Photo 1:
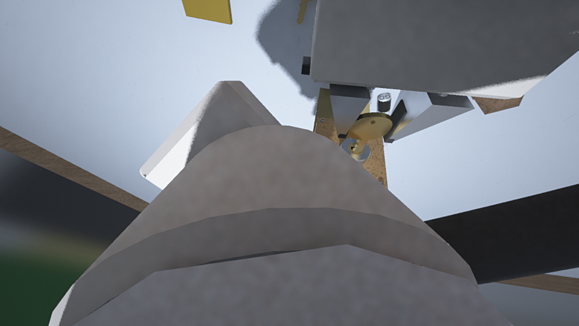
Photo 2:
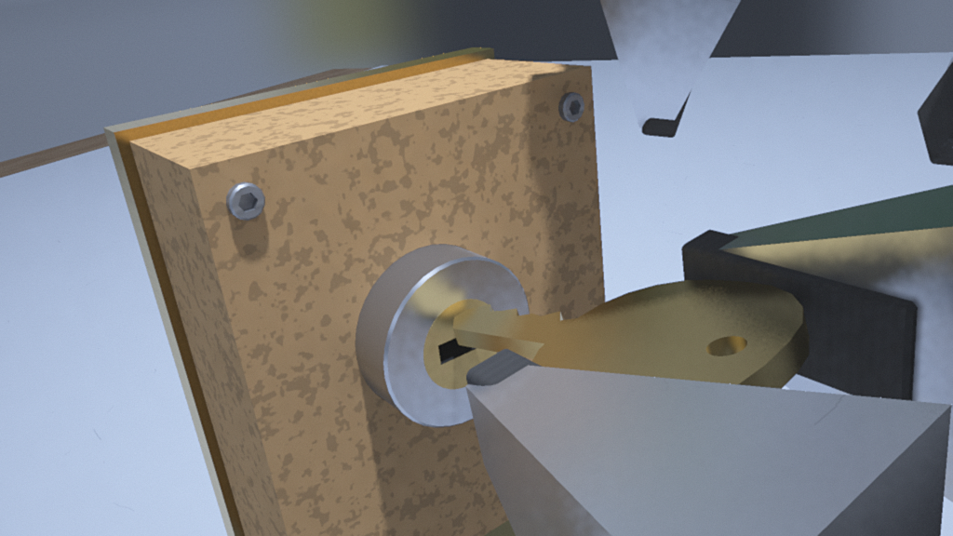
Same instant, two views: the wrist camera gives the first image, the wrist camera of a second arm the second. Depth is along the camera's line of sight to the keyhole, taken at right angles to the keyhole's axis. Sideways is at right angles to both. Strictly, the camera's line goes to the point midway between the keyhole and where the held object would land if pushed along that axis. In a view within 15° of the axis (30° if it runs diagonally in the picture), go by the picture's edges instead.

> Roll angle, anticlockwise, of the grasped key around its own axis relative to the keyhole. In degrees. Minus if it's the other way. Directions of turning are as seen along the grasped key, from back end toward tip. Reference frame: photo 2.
6
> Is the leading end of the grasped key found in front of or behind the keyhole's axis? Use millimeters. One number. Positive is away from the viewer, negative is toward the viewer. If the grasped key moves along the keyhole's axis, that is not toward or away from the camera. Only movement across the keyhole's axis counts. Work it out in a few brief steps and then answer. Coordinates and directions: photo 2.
Photo 2: tip at (463, 321), keyhole at (463, 344)
Photo 1: tip at (356, 151), keyhole at (355, 148)
Let g be the gap along the axis, d the offset away from photo 2's camera, and s the offset downward in photo 2
s ≈ -2.9 mm
In photo 2 it looks -1.6 mm out along the axis: 0.66 g + 0.75 d + 0.01 s = -1.6
In photo 1 it looks 1.4 mm across the axis (right is positive): -0.92 d + 0.4 s = 1.4
Solving: g = 0.8 mm, d = -2.8 mm
Answer: -2.8
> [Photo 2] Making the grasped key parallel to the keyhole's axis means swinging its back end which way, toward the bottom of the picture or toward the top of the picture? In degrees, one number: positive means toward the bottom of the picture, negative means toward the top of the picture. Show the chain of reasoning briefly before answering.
Tip at (463, 321)
30 mm back along its center line: (624, 345)
If it were straight, that would be at (616, 398)
The difference has a component of 50.4 px toward the top of the picture
At about 8.79 px/mm, that's 50.4 / 8.79 = 5.7 mm
Its back end leans asin(5.7 / 30) = 11° that way, so its tip points toward the bottom of the picture
Answer: 11
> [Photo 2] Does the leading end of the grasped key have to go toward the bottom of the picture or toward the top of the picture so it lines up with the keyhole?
down
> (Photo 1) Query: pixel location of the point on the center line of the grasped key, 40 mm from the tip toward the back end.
(370, 123)
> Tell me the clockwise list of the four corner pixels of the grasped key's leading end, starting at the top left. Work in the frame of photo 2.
(454, 317), (466, 309), (471, 325), (460, 333)
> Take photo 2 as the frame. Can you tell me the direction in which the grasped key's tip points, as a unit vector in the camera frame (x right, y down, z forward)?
[-0.62, -0.04, 0.78]
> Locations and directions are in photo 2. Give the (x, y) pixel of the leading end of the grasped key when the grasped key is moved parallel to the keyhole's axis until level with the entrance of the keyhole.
(459, 319)
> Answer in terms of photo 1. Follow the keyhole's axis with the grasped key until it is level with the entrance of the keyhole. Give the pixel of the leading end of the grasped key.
(355, 152)
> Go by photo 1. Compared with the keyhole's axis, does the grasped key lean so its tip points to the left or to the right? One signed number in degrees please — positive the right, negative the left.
0
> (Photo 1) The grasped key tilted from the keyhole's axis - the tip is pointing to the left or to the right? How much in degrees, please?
0 degrees
